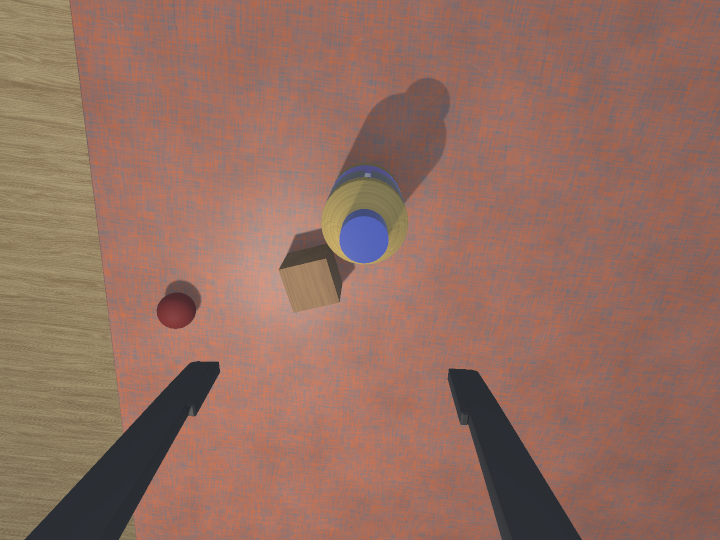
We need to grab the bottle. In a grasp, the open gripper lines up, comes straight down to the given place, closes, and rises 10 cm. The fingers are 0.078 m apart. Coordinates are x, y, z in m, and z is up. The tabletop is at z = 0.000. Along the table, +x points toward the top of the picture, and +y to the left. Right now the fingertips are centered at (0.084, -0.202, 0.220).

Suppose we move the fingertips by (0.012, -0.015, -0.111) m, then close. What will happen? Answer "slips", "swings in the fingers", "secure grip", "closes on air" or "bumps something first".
secure grip

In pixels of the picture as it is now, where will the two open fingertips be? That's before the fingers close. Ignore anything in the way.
(307, 236) and (443, 239)

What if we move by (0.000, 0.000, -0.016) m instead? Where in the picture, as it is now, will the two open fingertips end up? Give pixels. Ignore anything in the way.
(233, 342) and (440, 348)

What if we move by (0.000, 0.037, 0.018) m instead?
(81, 399) and (336, 407)

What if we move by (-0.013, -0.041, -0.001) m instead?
(340, 397) and (561, 404)

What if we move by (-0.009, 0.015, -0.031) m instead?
(211, 340) and (397, 345)

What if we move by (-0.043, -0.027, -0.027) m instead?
(314, 414) and (492, 419)

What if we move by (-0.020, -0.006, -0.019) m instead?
(256, 382) and (451, 388)

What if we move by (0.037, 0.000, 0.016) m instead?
(183, 287) and (468, 295)

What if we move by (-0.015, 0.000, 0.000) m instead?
(225, 400) and (444, 407)
